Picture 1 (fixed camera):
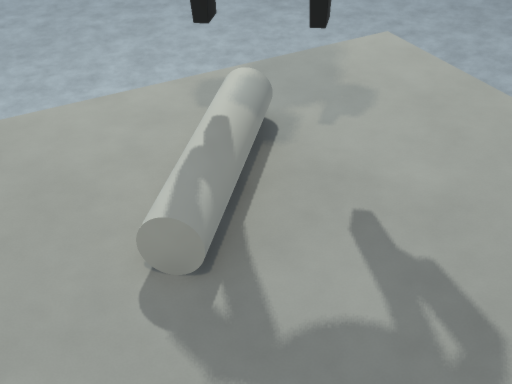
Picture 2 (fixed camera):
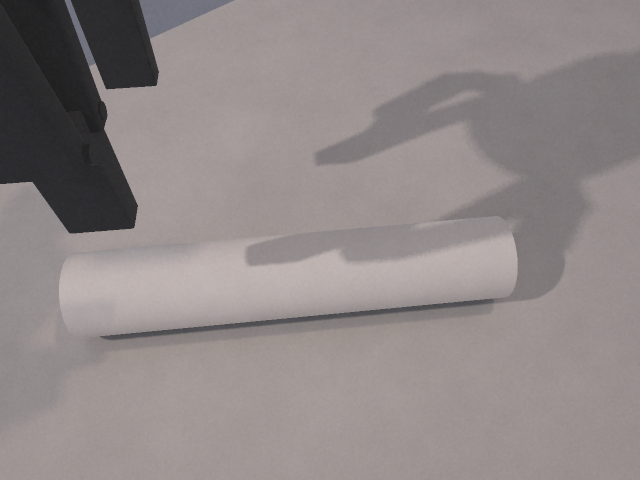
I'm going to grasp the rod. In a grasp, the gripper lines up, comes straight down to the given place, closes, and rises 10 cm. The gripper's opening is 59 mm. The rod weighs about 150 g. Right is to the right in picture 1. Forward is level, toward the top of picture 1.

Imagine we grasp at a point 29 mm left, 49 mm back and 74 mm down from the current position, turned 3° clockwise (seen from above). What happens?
It's held firmly, and lifts cleanly.
